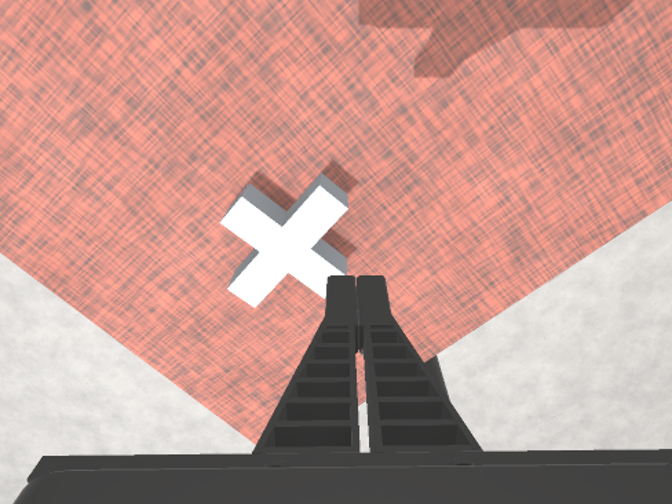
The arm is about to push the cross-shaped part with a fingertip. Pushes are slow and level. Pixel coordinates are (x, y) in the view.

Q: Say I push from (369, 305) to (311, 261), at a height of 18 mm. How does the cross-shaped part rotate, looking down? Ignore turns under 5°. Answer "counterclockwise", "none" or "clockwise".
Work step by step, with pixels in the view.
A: In the view, it goes mostly left.
The center of mass is at (287, 241).
The push's line passes through the center of mass.
Pushing left, through the center of mass, slides it with almost no turn.
Answer: none
